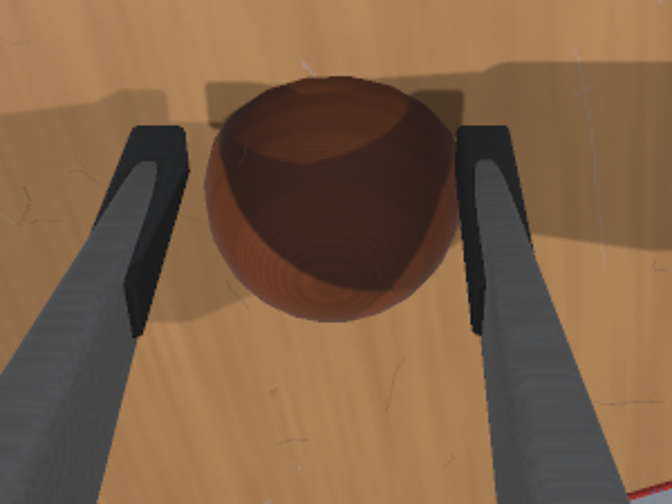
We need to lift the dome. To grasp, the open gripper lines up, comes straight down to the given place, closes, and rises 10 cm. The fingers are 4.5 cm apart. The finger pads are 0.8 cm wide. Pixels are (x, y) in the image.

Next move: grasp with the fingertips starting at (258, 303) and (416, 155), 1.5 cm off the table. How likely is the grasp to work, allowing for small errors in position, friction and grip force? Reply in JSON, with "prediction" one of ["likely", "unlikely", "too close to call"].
{"prediction": "unlikely"}
